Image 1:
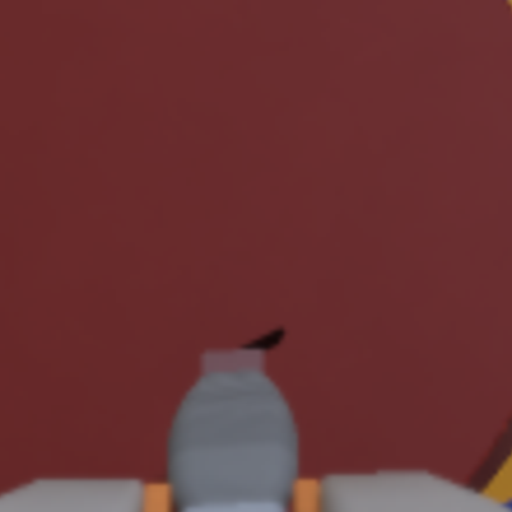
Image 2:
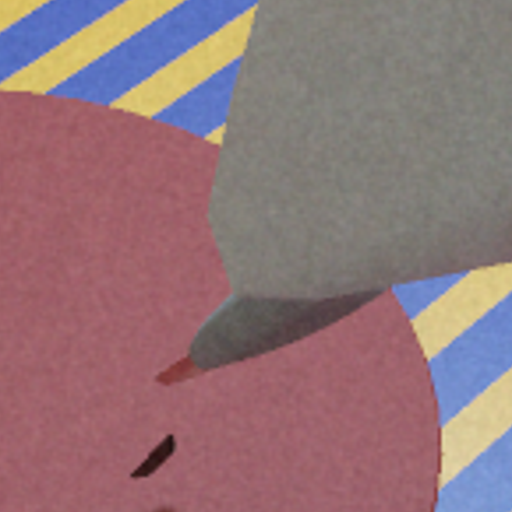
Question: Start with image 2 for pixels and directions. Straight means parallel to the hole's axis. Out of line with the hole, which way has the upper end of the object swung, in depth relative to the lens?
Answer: Toward the lens
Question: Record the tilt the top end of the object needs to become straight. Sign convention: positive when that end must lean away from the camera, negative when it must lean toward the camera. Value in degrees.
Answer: 17°
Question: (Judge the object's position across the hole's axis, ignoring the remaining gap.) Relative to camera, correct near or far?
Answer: Far
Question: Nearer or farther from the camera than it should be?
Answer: nearer
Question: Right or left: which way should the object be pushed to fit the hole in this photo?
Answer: It should be pushed to the left.
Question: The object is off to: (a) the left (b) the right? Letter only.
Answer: b
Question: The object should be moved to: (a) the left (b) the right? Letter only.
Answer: a
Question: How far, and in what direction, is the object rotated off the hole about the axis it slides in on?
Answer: 24 degrees clockwise
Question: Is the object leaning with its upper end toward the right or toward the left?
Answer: Its upper end is leaning toward the right.
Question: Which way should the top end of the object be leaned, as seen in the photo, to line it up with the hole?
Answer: Left
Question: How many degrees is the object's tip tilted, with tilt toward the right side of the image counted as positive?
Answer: -26°
